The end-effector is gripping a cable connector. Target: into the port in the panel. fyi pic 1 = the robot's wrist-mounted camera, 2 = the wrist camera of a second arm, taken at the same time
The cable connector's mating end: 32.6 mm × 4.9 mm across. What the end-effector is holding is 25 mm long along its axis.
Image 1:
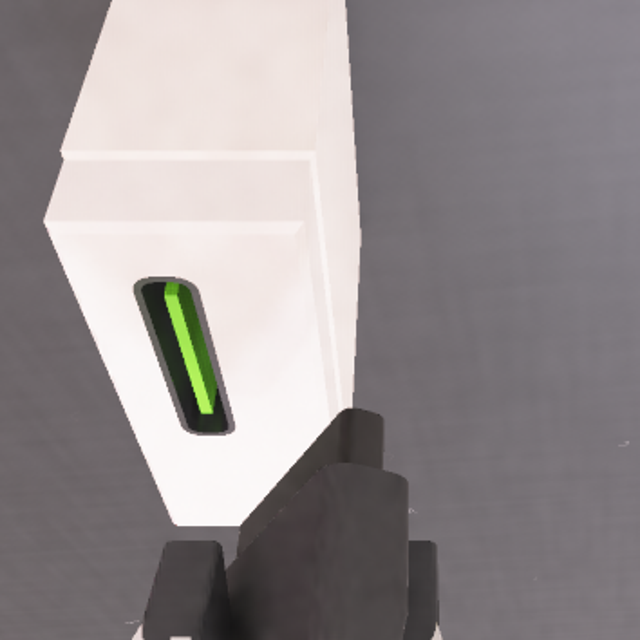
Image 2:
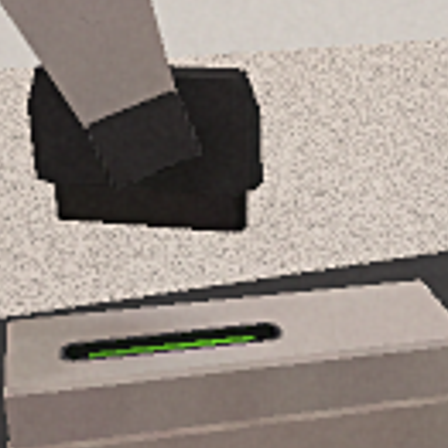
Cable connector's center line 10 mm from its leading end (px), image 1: (299, 564)
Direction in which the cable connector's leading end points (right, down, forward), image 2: [-0.01, 0.91, 0.41]
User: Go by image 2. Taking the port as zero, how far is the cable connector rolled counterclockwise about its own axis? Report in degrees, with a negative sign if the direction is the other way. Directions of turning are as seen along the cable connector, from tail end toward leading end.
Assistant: -27
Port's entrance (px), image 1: (189, 364)
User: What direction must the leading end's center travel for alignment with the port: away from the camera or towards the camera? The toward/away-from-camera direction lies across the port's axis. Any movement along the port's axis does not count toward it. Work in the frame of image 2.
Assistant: Towards
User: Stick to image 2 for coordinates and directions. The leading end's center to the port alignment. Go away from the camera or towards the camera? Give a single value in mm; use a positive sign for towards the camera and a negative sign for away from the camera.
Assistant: 15.4
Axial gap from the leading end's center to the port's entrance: 15.1 mm
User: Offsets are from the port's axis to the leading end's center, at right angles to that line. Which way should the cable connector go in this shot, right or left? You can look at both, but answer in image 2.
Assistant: It should go right.
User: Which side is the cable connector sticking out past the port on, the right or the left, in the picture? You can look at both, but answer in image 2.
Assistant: left
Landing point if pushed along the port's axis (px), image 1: (315, 361)
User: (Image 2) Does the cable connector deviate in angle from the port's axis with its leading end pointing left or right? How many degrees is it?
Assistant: 0°
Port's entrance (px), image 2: (173, 341)
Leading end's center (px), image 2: (152, 222)
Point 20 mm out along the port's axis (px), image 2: (164, 223)
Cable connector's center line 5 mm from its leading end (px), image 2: (150, 193)
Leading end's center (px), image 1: (306, 476)
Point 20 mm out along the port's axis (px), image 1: (161, 520)
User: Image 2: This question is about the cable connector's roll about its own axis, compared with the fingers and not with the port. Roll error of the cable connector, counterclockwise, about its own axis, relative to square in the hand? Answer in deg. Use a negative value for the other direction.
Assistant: -27
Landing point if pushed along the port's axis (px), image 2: (158, 305)
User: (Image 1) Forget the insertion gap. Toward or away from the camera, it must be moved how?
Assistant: Away from the camera
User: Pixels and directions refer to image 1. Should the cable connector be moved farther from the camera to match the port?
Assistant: Yes
